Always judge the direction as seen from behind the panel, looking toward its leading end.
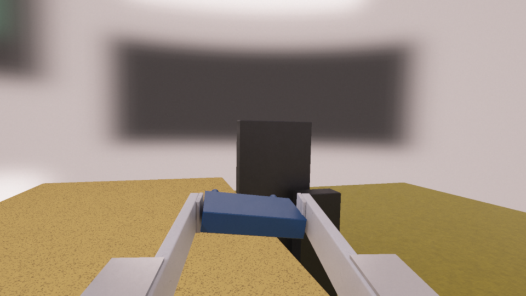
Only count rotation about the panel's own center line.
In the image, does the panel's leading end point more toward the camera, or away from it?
away
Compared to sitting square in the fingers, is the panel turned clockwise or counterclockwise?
clockwise
